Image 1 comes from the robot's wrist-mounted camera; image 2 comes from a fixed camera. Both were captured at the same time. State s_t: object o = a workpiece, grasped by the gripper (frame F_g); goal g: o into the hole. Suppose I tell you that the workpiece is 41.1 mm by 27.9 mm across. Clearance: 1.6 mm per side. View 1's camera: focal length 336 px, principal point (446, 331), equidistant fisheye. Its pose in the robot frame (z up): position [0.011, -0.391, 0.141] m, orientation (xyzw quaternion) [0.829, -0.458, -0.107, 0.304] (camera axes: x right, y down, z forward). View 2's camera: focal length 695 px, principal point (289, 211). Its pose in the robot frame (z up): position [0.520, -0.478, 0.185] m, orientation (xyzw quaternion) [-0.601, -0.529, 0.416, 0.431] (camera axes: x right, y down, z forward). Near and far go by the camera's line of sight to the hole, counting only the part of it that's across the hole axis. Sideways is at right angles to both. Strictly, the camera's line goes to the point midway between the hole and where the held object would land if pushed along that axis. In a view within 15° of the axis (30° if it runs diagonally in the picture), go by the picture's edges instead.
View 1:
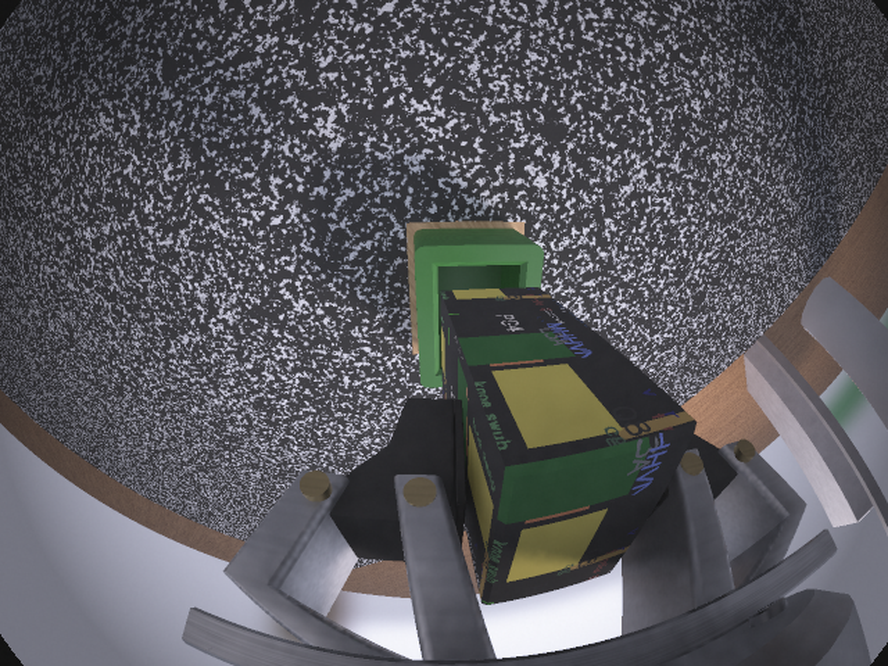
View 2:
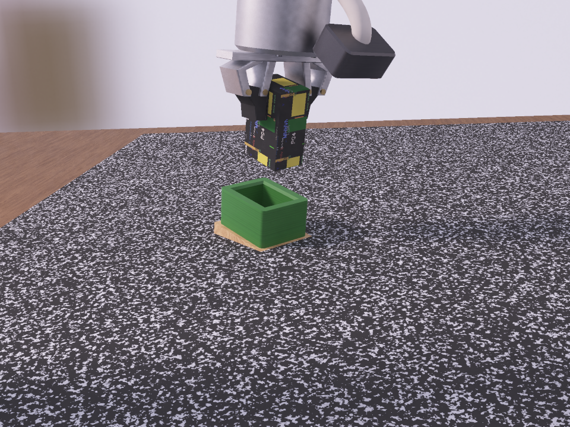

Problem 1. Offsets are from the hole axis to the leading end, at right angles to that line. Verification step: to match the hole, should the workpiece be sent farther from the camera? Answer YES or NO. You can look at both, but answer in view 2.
YES

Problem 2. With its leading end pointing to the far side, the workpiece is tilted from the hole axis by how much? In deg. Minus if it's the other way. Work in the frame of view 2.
4

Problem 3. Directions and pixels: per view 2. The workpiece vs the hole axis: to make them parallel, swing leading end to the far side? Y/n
no

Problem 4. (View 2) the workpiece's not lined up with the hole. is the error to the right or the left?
to the right

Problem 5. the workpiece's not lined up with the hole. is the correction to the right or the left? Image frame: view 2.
to the left

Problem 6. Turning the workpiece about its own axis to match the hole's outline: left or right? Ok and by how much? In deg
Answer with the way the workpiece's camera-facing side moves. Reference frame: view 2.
0 deg

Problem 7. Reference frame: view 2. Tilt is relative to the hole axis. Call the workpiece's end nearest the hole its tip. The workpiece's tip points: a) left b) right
a

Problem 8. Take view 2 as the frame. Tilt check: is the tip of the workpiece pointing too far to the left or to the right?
left
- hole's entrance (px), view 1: (479, 322)
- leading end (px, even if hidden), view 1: (487, 354)
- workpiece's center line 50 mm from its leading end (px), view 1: (550, 480)
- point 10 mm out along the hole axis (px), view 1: (484, 334)
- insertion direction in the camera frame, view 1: [-0.10, -0.47, 0.88]
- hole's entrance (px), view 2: (264, 193)
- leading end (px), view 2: (272, 159)
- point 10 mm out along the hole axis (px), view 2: (264, 182)
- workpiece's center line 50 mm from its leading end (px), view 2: (277, 100)
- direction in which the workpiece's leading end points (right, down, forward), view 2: [-0.09, 0.88, 0.46]
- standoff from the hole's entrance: 31.0 mm
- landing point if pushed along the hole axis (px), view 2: (270, 194)
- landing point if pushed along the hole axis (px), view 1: (470, 311)

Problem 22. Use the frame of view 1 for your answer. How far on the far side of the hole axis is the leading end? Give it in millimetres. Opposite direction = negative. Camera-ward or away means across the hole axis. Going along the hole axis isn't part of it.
-5.7
